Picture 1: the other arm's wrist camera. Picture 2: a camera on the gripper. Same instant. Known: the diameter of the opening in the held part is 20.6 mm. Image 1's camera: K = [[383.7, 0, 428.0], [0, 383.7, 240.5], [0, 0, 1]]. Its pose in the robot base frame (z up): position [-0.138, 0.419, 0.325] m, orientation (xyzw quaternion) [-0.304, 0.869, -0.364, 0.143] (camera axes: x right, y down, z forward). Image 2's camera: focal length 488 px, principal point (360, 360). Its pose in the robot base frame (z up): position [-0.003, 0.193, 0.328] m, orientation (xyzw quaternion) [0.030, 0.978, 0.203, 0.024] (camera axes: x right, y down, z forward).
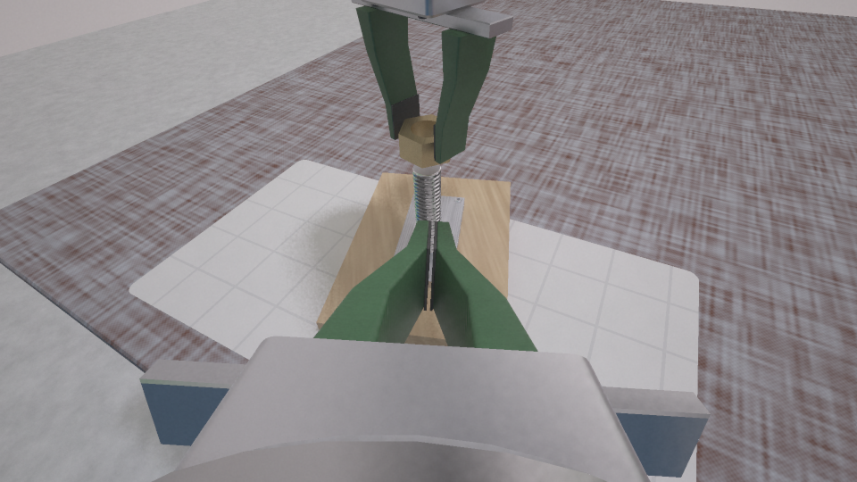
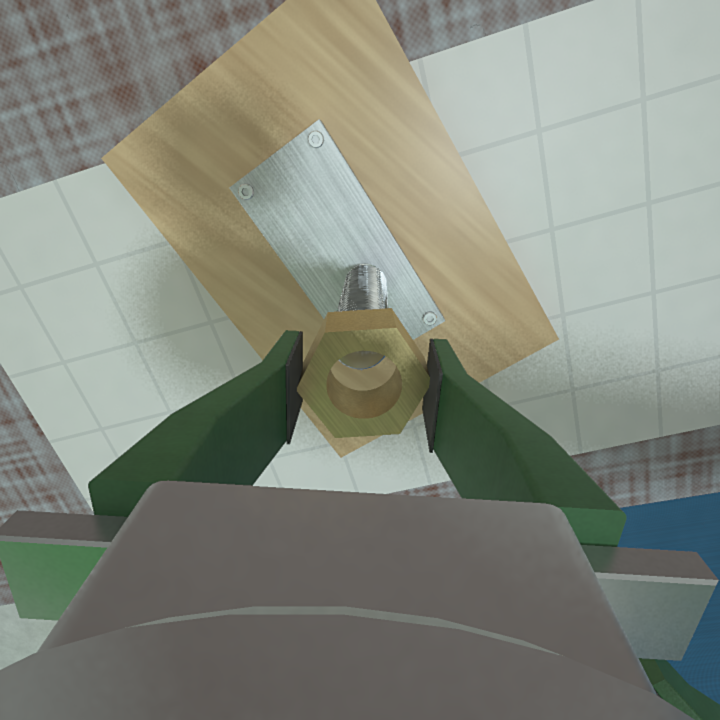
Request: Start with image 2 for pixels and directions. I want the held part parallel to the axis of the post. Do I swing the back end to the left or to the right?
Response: left
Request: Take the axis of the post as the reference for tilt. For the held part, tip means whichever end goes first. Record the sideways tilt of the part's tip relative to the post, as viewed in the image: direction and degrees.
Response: Left, 3°
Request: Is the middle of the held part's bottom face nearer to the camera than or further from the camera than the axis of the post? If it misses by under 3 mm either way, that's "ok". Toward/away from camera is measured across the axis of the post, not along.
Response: ok
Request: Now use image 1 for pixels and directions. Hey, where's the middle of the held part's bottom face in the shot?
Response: (427, 152)
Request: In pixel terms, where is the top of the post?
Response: (426, 167)
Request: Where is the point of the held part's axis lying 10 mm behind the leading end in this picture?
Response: (427, 138)
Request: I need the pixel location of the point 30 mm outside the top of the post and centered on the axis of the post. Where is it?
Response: (425, 126)
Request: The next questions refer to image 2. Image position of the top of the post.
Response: (359, 343)
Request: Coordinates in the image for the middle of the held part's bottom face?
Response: (363, 360)
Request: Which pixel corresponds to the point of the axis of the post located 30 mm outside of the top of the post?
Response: (356, 384)
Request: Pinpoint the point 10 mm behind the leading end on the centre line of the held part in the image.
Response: (363, 374)
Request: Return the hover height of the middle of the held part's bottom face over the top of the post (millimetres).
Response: 13
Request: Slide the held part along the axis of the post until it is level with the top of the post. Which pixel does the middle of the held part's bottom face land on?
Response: (364, 345)
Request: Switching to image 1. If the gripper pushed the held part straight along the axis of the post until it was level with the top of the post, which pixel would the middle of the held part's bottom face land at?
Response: (427, 168)
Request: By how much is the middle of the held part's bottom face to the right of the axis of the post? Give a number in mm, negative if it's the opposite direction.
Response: 1
